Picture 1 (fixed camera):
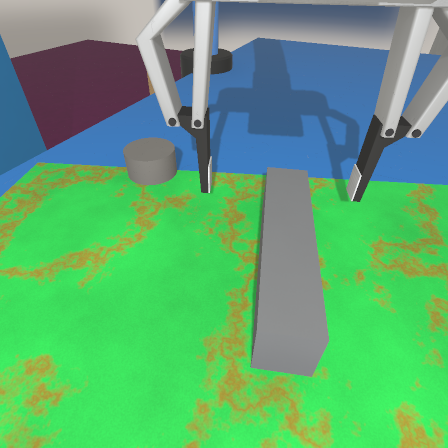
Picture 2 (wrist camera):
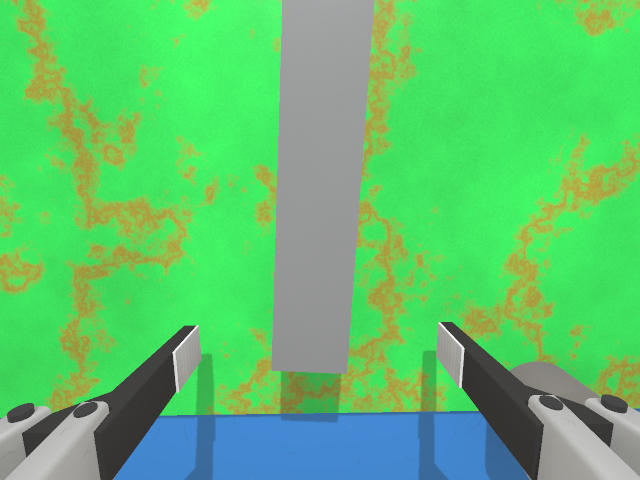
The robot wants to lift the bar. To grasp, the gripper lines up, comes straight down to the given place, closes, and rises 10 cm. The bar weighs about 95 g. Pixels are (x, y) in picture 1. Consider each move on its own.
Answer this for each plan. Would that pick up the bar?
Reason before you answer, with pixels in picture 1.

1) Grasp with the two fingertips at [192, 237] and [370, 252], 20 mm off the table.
Way in: clear.
The fingers overlap it by 11 mm from their tips.
Width at the pads: 27 mm
Once gripped, the pads press on it head-on.
Weight: about 95 g
Center of mass: [284, 249], 2 mm horizontally from the middle of where it's gripped
The pads can hold that.
Answer: Yes.

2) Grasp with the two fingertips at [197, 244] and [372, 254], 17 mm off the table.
Way in: clear.
The fingers overlap it by 15 mm from their tips.
Width at the pads: 27 mm
Once gripped, the pads press on it head-on.
Weight: about 95 g
Center of mass: [284, 249], 1 mm horizontally from the middle of where it's gripped
The pads can hold that.
Answer: Yes.

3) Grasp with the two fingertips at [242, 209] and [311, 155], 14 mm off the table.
Way in: clear.
The fingers overlap it by 17 mm from their tips.
They only catch its edge, so the first finger pushes it aside.
Answer: No.

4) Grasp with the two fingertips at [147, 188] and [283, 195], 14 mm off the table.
Way in: a finger hits the bar at [286, 168].
Answer: No.

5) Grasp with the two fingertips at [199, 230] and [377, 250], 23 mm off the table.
Way in: clear.
The fingers overlap it by 9 mm from their tips.
Width at the pads: 26 mm
Once gripped, the pads press on it head-on.
Weight: about 95 g
Center of mass: [284, 249], 1 mm horizontally from the middle of where it's gripped
The pads can hold that.
Answer: Yes.

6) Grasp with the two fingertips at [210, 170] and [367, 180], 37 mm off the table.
Way in: clear.
Between the pads: nothing. They close 6 mm short of it.
Answer: No.

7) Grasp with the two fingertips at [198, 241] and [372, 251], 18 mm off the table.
Way in: clear.
The fingers overlap it by 14 mm from their tips.
Width at the pads: 27 mm
Once gripped, the pads press on it head-on.
Weight: about 95 g
Center of mass: [284, 249], 1 mm horizontally from the middle of where it's gripped
The pads can hold that.
Answer: Yes.

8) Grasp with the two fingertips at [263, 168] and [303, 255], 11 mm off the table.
Way in: a finger hits the bar at [314, 229].
Answer: No.
